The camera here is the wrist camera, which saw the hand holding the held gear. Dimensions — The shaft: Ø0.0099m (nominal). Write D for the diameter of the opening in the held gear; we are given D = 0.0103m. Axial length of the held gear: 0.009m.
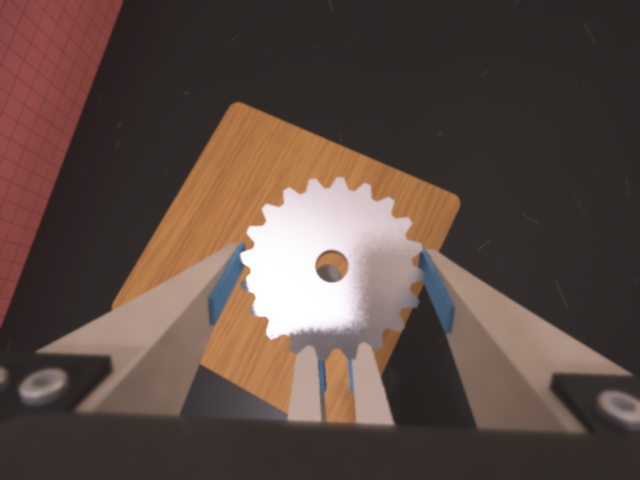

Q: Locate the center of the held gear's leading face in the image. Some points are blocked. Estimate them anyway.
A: (331, 268)
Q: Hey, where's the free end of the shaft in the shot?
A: (327, 277)
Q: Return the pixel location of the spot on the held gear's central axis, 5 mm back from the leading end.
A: (331, 267)
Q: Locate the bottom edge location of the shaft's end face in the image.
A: (327, 288)
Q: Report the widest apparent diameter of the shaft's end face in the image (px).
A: 22
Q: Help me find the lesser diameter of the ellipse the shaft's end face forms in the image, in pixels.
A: 22
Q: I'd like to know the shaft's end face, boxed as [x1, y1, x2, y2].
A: [316, 266, 338, 288]
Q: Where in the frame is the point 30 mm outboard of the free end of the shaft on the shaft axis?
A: (319, 261)
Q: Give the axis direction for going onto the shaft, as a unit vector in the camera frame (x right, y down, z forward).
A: [0.10, 0.23, 0.97]
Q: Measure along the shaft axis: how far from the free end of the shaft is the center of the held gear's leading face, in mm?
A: Hard to tell when looking along the axis: roughly 10 to 26 mm. A side view would help.
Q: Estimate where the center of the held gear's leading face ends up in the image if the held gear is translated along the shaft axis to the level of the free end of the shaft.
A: (334, 276)
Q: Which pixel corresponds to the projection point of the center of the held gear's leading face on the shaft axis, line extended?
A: (323, 270)
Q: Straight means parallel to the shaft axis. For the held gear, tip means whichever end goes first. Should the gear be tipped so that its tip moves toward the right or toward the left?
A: Its tip should move toward the right.
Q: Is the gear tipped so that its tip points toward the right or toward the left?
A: Its tip points toward the left.
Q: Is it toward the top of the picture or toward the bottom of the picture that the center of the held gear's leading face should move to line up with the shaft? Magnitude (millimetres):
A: 0.4 mm down
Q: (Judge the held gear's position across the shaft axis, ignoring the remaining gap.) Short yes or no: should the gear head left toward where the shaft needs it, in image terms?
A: Yes
